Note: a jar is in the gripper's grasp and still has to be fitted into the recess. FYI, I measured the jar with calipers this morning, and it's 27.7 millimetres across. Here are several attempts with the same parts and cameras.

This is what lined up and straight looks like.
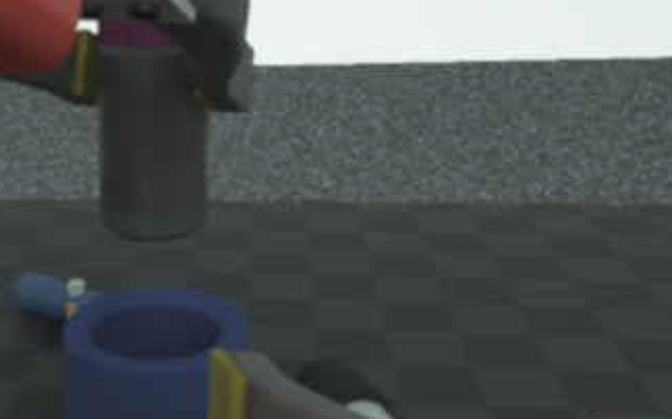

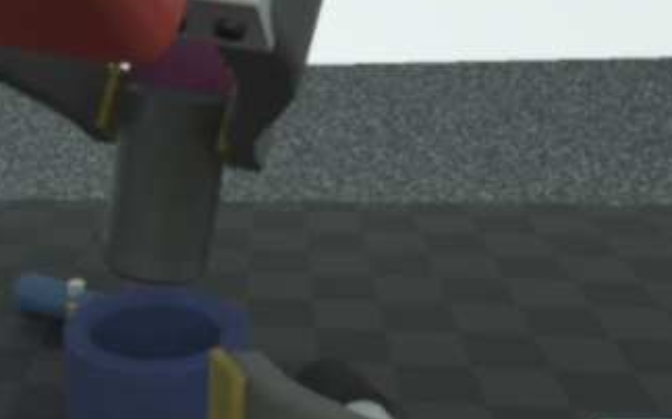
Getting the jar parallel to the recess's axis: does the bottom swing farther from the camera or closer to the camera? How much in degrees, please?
5° farther
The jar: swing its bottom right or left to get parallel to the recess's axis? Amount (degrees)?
9° right
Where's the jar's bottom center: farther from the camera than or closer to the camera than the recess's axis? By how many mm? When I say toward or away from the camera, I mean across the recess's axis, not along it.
6.1 mm closer
